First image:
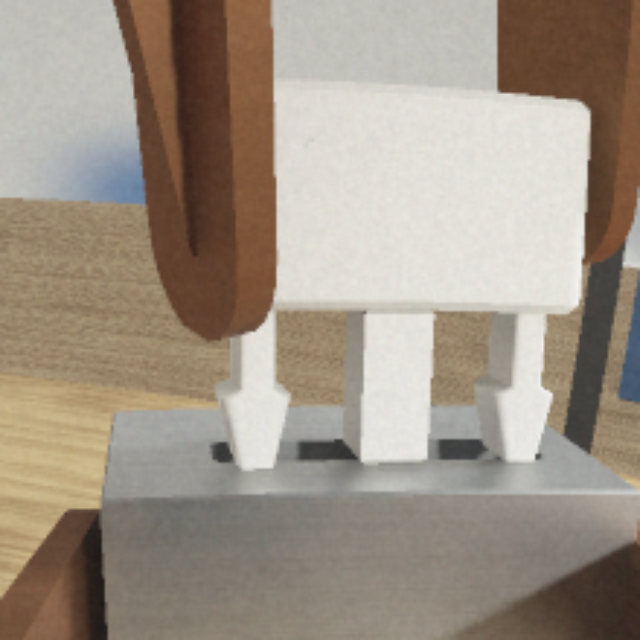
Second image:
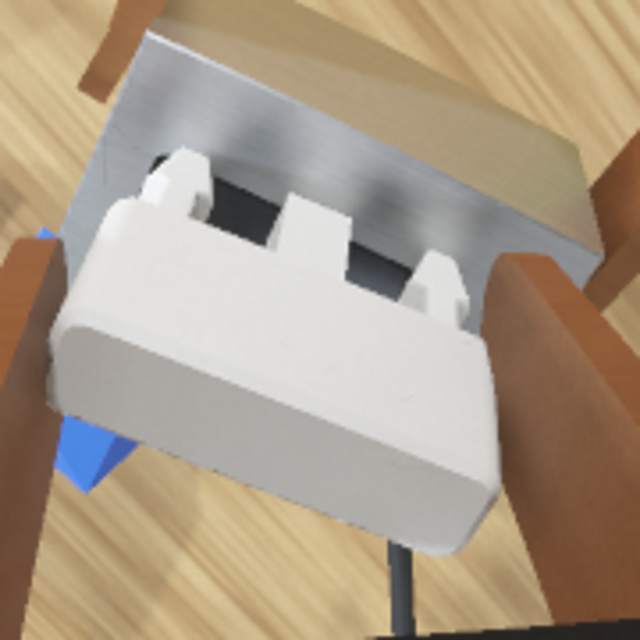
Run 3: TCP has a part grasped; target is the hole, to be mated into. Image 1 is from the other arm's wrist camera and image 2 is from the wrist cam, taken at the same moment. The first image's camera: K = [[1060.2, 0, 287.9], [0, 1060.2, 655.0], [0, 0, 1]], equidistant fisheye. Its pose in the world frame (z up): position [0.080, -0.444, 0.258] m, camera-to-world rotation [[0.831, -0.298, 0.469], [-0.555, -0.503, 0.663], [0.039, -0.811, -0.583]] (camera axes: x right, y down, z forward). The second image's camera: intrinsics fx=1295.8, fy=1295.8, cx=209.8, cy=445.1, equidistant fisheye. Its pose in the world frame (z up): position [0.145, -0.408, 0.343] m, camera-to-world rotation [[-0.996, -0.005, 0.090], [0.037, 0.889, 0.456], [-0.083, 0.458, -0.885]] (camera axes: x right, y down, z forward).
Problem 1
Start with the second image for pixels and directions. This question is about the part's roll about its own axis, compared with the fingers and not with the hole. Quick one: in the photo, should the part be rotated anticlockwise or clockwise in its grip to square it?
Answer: It should be rotated anticlockwise in its grip.
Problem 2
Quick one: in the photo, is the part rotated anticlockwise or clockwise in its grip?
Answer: It's rotated clockwise in its grip.
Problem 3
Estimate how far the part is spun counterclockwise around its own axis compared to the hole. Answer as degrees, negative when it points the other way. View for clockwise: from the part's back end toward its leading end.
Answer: 3
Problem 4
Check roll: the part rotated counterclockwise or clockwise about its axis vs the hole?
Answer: Counterclockwise
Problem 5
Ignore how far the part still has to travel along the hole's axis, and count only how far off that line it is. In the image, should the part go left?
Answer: Yes
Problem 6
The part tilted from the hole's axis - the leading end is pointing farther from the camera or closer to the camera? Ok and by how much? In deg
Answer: 0 deg
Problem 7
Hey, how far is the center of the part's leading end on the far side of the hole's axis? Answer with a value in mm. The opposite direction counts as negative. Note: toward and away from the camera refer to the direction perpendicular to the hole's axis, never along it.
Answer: -2.6
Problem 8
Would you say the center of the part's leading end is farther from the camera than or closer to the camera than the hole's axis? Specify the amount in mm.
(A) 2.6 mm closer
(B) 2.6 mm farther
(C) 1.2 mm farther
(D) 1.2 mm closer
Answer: A
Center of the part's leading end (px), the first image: [383, 454]
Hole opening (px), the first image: [377, 449]
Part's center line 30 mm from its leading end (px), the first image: [393, 170]
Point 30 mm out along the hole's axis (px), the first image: [386, 171]
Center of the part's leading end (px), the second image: [306, 233]
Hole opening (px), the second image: [296, 252]
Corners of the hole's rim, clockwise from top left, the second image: [159, 149], [462, 294], [425, 351], [129, 213]
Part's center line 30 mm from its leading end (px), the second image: [278, 388]
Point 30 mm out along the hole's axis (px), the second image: [265, 410]
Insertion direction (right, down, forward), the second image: [0.15, -0.59, 0.79]
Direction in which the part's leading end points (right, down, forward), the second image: [0.15, -0.59, 0.80]
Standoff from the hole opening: 0.2 mm
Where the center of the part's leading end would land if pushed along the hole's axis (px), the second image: [307, 232]
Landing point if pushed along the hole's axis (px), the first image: [383, 455]
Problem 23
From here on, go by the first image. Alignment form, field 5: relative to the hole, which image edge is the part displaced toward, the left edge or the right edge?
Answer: Right edge
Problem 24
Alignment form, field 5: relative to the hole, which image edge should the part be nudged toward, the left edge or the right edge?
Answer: Left edge
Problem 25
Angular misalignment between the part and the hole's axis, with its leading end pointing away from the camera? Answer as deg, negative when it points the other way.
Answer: 0
